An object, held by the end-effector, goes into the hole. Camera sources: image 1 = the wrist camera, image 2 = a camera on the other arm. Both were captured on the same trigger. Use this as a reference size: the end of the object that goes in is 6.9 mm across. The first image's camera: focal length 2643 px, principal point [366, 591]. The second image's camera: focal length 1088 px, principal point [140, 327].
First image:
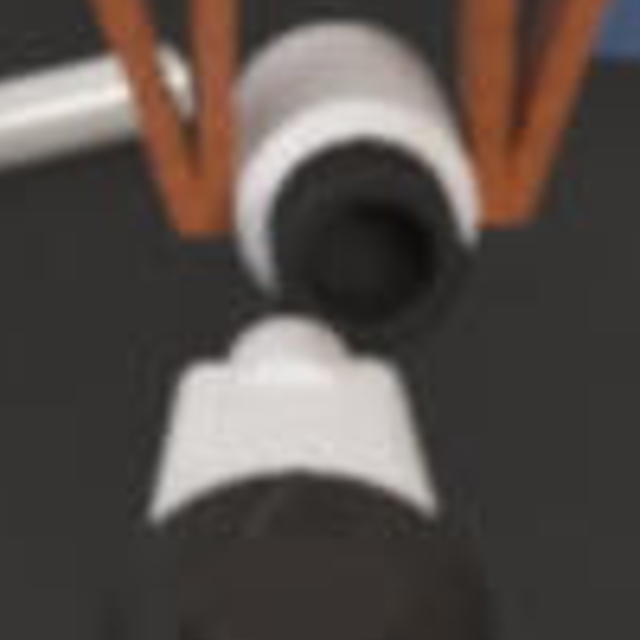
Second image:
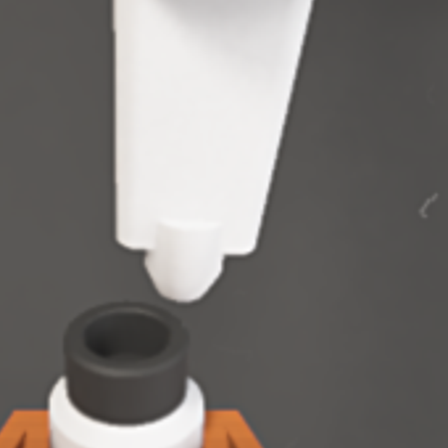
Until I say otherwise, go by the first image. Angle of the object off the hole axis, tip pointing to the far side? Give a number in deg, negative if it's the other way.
0.7
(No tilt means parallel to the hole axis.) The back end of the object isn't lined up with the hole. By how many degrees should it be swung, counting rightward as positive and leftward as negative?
+3.4°
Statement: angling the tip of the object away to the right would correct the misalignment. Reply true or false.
false
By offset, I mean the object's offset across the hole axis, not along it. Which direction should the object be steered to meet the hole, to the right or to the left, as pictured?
It should be steered to the right.
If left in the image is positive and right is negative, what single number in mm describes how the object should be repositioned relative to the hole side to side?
-6 mm
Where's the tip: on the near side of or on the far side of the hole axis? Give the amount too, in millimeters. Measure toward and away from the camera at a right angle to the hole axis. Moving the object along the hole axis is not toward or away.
Far side, 4 mm
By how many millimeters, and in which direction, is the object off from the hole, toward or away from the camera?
4 mm away from the camera
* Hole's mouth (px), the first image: [370, 265]
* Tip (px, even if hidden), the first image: [288, 356]
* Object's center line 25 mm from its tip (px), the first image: [295, 567]
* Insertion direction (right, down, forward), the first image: [-0.10, -0.49, 0.86]
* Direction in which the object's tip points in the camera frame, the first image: [-0.04, -0.49, 0.87]
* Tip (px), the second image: [180, 287]
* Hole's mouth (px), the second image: [126, 334]
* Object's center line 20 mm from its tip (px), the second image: [203, 80]
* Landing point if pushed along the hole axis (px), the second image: [179, 305]
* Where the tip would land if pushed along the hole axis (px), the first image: [286, 342]
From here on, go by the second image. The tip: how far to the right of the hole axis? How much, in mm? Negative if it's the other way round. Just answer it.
5
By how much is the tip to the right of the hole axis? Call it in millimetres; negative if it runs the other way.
5
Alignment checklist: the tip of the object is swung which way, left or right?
left
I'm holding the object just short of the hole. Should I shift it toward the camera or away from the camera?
I should shift it toward the camera.
